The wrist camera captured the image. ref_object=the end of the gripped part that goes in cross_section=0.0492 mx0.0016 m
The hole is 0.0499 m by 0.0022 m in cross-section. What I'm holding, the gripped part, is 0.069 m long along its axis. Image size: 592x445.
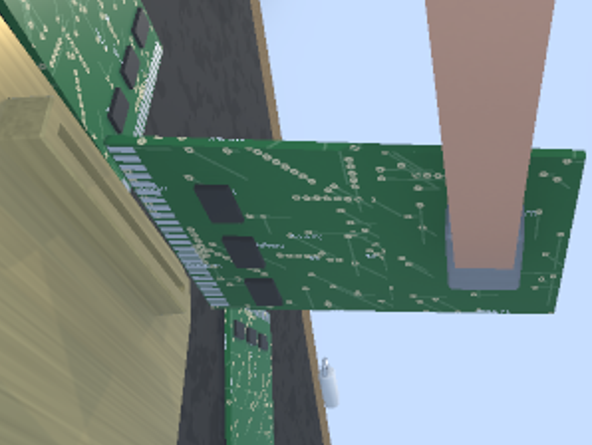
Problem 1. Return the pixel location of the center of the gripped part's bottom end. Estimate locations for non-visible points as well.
[167, 236]
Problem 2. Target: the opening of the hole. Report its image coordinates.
[132, 223]
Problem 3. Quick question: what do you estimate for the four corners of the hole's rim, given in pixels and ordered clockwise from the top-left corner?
[60, 122], [184, 285], [183, 295], [57, 134]
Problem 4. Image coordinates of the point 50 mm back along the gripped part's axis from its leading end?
[459, 243]
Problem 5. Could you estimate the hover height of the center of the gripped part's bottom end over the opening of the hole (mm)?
6.3 mm
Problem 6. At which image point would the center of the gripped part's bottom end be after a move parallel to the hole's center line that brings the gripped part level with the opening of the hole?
[128, 239]
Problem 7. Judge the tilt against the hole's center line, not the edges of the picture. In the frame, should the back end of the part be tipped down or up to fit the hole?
up
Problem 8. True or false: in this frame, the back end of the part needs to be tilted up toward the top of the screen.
True
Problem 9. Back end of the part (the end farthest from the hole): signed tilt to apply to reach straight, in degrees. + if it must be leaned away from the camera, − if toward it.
4°
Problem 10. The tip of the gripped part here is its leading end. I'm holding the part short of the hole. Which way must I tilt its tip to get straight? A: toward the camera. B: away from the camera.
A
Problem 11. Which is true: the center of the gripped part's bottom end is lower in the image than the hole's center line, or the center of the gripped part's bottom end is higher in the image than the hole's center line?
lower
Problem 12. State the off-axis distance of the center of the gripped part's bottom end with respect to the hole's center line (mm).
3.7 mm
